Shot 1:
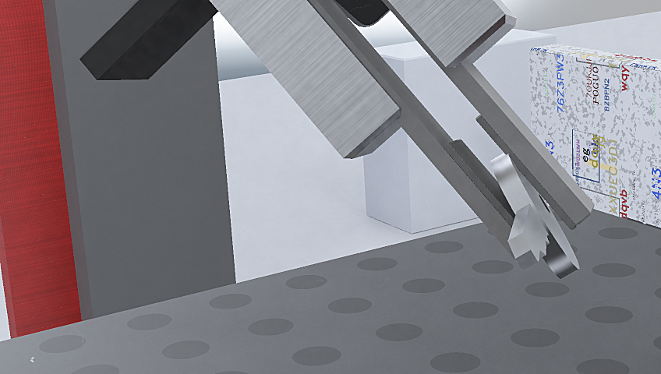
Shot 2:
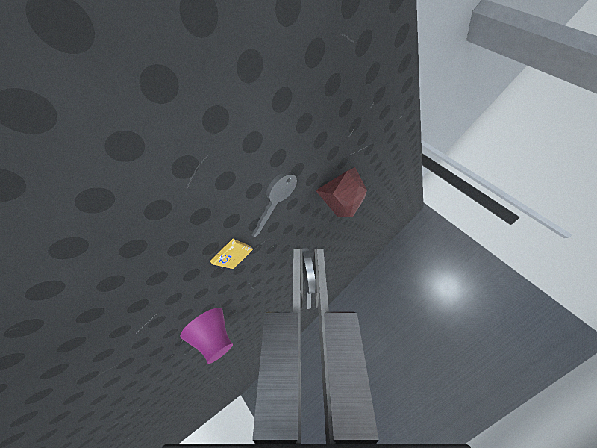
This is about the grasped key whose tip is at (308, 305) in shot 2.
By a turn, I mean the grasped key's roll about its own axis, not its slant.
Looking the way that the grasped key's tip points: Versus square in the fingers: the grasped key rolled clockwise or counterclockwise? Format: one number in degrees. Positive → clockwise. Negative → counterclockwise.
-10

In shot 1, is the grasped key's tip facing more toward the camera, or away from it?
Toward
